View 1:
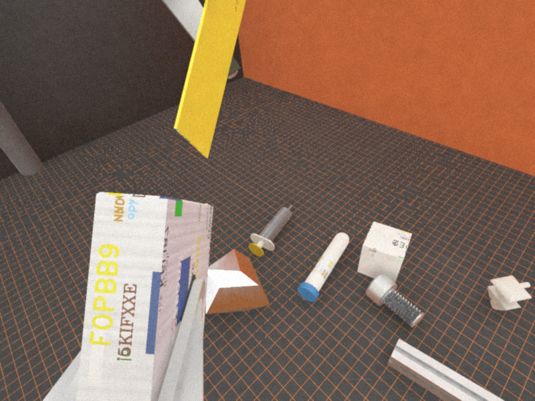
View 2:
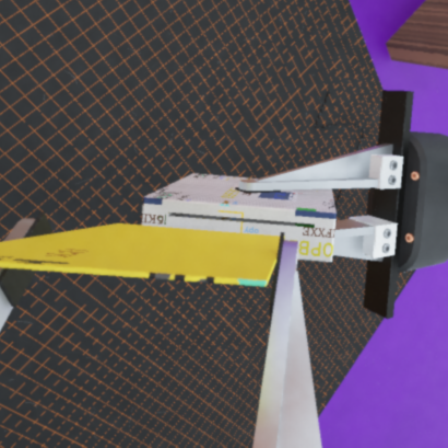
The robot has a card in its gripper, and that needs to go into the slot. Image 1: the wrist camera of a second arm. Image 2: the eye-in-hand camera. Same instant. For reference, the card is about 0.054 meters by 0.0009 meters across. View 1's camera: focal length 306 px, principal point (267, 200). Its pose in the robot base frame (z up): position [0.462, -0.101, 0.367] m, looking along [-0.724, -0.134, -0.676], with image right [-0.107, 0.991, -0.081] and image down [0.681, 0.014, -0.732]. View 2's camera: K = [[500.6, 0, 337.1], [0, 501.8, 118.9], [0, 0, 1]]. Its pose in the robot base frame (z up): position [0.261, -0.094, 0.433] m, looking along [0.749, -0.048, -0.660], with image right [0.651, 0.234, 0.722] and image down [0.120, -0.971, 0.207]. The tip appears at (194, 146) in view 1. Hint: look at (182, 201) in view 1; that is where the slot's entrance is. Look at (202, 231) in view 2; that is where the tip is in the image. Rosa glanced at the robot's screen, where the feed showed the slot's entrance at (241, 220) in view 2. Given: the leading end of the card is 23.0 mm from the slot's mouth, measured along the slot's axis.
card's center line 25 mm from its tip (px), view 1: (208, 87)
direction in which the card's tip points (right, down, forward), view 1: [-0.23, 0.97, -0.04]
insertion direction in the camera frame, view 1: [-0.07, 1.00, -0.05]
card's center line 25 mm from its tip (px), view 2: (184, 237)
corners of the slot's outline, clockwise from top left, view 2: (170, 212), (312, 223), (312, 227), (170, 216)
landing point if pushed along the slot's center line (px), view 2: (216, 216)
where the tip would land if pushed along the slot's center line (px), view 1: (189, 202)

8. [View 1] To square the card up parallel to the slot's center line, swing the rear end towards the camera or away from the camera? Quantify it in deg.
3° away

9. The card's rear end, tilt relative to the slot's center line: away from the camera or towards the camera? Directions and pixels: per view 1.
towards

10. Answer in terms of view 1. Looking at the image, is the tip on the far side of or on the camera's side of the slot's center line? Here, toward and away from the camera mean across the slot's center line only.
far side

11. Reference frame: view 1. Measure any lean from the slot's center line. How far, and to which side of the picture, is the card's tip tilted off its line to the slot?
9° to the left

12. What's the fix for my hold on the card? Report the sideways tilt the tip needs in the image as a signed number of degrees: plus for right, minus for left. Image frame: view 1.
9°

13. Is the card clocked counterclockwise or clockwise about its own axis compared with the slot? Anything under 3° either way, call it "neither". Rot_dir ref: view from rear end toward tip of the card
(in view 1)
neither

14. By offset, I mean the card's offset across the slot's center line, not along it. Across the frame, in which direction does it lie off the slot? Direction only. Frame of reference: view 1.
right

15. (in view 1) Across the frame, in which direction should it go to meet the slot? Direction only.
left
